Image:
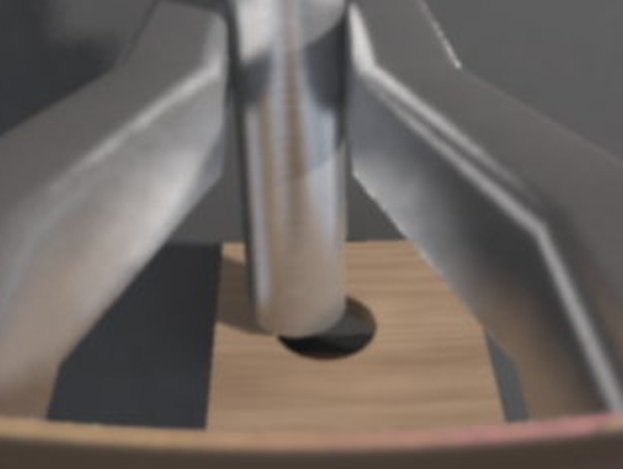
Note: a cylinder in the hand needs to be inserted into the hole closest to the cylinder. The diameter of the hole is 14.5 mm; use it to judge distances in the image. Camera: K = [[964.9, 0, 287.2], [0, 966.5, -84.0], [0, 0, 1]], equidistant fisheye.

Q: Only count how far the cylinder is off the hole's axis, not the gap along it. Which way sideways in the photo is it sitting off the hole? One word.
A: left

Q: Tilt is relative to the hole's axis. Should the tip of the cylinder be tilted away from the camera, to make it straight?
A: No

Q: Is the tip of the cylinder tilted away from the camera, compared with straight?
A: Yes

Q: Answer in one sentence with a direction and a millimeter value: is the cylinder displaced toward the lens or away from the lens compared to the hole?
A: It is displaced 2 mm away from the lens.

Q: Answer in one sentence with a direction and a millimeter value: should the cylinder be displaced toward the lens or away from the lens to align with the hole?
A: It should be displaced 2 mm toward the lens.
